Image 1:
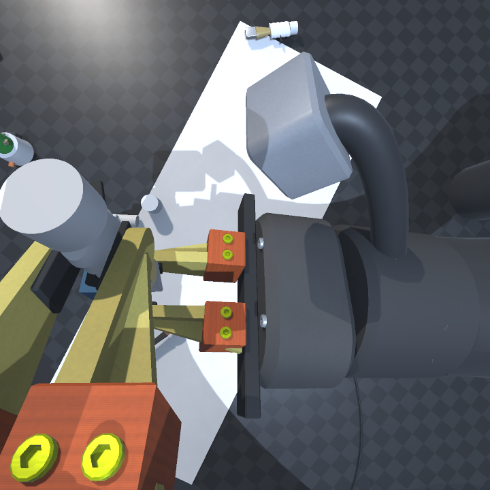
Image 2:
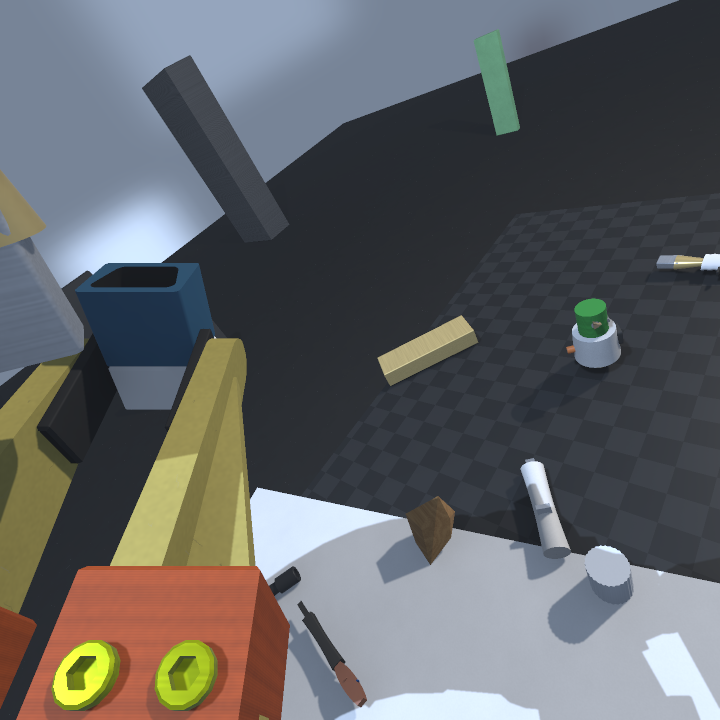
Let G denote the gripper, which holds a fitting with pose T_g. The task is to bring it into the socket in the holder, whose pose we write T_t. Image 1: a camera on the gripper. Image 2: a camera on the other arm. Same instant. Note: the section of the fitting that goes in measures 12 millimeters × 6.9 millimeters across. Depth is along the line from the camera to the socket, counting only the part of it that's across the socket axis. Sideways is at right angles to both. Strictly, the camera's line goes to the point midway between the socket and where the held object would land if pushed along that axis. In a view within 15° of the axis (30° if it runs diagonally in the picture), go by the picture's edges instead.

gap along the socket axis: 0.8 mm
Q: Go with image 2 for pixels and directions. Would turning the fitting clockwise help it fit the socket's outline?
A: Yes.
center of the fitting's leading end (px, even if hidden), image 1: [151, 278]
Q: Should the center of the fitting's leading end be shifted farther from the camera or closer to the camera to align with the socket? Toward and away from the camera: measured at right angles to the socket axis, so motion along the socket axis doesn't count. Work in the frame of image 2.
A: farther
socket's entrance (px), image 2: [140, 276]
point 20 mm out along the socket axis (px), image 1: [70, 250]
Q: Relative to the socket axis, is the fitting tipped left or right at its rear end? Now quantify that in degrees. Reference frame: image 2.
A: left, 6°
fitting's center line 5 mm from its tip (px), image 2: [11, 313]
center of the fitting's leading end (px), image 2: [38, 350]
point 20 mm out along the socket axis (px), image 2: [94, 135]
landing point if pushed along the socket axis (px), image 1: [152, 279]
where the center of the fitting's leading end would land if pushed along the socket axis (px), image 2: [41, 356]
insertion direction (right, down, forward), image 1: [-0.01, 0.45, 0.89]
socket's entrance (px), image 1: [97, 272]
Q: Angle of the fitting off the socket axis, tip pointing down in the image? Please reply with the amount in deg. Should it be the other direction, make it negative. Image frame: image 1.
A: -8
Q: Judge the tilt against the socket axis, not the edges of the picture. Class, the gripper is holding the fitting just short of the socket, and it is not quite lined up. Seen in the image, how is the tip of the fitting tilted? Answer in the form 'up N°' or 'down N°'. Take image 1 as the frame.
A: up 8°
